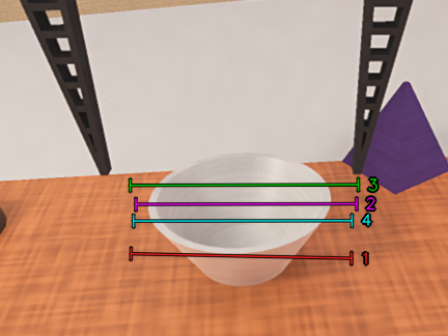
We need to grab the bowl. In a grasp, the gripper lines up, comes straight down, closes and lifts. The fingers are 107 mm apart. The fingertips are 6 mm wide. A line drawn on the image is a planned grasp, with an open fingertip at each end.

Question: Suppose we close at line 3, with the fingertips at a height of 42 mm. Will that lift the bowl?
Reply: No
